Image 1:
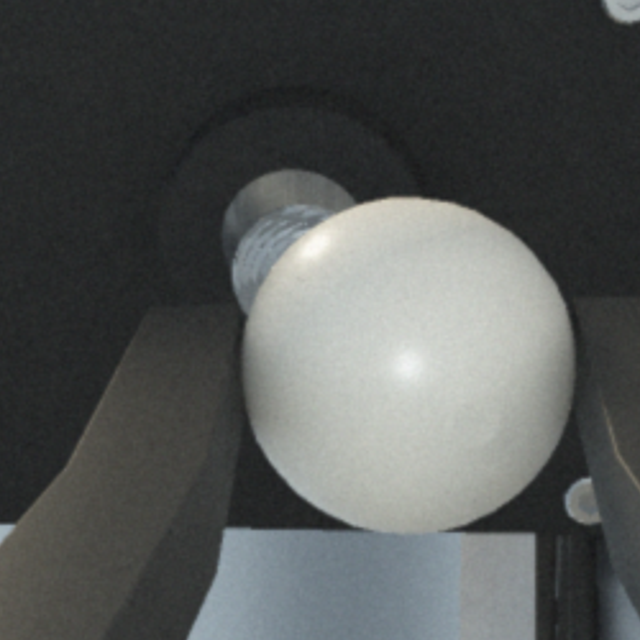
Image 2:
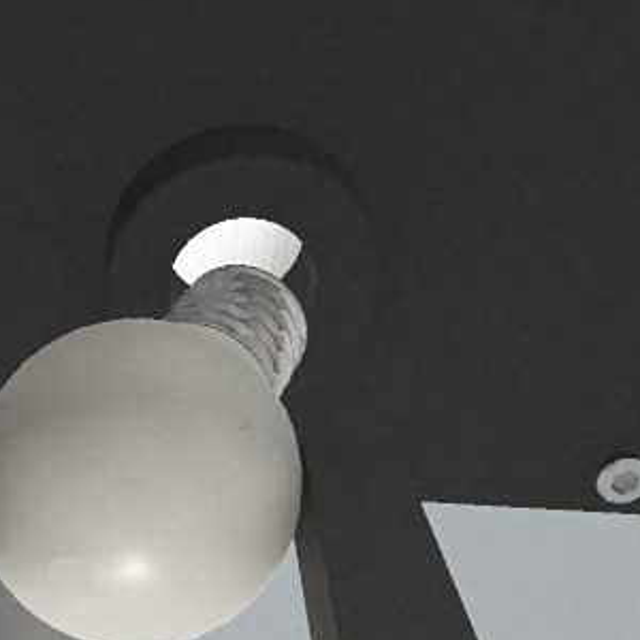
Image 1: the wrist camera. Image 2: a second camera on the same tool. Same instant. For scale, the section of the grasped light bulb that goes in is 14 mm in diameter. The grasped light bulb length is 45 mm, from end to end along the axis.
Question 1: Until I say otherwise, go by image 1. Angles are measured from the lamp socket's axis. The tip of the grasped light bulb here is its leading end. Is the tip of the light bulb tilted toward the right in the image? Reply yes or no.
no
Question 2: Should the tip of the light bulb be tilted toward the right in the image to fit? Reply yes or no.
yes
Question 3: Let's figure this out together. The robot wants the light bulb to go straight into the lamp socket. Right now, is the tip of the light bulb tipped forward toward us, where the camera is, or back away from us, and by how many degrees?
Back away from us, 7 degrees.
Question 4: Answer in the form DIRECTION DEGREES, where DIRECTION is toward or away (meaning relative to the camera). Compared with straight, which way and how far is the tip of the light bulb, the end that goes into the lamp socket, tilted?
away 7
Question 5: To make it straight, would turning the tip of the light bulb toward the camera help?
Yes
